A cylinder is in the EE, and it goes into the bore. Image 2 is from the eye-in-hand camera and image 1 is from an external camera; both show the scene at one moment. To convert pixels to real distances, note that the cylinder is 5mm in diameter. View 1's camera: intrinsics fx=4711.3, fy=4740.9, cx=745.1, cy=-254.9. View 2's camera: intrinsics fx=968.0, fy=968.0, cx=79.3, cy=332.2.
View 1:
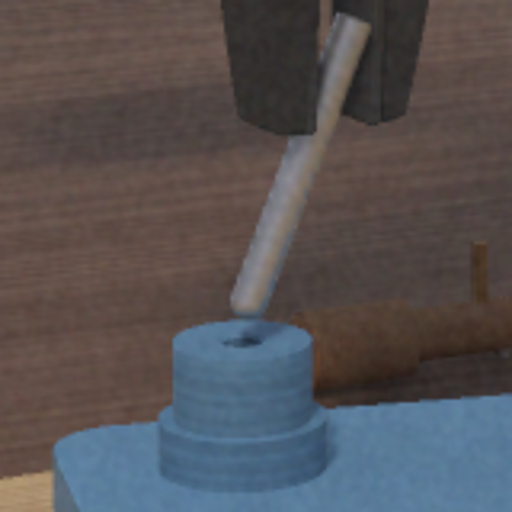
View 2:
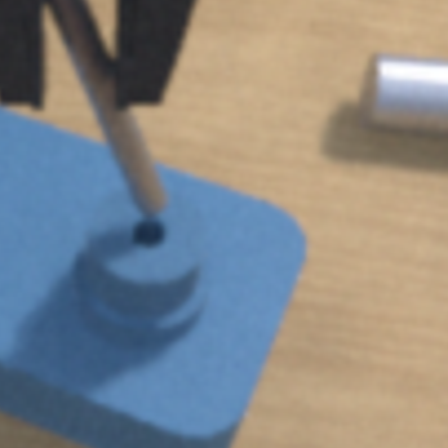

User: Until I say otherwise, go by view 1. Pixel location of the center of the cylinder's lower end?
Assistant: (242, 318)

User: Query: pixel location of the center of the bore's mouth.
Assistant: (242, 340)

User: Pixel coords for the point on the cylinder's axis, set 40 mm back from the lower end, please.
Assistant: (349, 33)

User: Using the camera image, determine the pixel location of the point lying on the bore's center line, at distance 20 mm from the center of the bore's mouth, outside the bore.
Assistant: (240, 193)

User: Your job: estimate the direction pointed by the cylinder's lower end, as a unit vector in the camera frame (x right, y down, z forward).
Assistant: [-0.35, 0.94, 0.00]

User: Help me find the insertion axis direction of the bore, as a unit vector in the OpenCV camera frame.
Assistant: [-0.01, 0.99, 0.17]

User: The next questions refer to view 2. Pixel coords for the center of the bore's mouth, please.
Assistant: (148, 232)

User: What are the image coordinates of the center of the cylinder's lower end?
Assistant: (155, 210)

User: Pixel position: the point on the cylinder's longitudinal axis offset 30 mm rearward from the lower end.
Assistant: (90, 55)

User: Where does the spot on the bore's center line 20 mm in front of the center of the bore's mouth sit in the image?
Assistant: (161, 144)

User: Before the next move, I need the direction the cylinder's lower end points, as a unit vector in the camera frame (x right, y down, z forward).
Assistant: [0.33, 0.56, 0.76]

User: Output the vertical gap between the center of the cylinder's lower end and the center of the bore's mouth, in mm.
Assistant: 3 mm

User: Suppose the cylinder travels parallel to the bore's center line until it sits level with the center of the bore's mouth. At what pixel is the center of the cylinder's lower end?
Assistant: (153, 224)

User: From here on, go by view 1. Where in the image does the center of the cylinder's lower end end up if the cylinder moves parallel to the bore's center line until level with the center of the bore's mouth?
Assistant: (243, 344)

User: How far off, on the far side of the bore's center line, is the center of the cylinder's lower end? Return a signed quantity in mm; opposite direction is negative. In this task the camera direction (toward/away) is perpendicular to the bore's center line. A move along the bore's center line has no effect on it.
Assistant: -2

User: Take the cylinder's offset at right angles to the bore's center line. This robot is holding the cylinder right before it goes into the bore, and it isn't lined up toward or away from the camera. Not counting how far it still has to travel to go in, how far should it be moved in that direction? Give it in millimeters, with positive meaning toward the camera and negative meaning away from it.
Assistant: -2 mm

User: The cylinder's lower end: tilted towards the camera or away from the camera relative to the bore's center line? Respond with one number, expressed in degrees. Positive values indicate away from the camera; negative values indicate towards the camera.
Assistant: -7

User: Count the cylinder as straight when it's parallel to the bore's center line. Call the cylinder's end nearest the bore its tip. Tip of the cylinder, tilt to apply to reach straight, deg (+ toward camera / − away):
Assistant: -7°

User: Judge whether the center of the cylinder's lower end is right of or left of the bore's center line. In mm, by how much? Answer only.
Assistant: 0 mm

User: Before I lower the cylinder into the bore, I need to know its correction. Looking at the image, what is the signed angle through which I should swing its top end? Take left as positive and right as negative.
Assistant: 21°

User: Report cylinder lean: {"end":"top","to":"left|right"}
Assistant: {"end":"top","to":"right"}

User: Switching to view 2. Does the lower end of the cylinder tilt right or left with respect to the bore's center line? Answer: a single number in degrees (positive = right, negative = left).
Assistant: +22

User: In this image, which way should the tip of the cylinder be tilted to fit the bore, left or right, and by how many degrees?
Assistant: Left, 22 degrees
